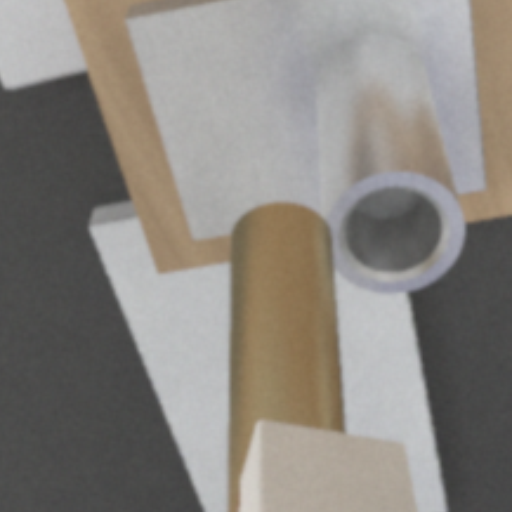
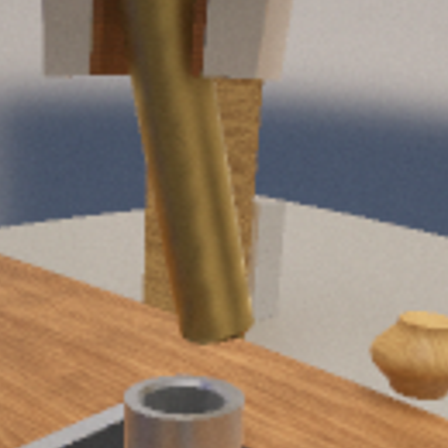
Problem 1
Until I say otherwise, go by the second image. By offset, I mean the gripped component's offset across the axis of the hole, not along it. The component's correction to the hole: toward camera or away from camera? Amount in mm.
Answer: Toward camera, 17.1 mm.
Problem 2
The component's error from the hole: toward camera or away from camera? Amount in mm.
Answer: Away from camera, 17.1 mm.
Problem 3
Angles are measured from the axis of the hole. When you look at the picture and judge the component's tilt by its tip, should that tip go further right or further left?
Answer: The tip should go further left.
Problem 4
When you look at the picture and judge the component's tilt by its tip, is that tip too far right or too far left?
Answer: The tip is too far right.
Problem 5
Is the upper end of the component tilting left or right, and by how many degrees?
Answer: Left, 13 degrees
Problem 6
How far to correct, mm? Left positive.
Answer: 6.3 mm
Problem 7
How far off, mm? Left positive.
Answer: -6.3 mm
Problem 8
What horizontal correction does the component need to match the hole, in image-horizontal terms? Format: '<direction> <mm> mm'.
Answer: left 6.3 mm
